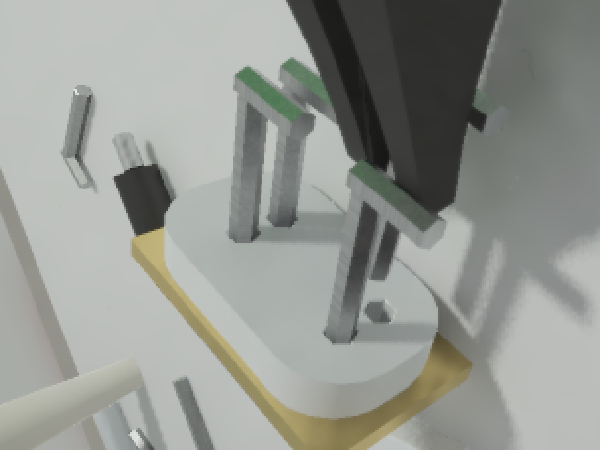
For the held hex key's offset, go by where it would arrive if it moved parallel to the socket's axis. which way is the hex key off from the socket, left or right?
left
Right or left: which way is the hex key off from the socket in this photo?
It's off to the left.
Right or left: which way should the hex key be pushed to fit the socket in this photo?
It should be pushed to the right.
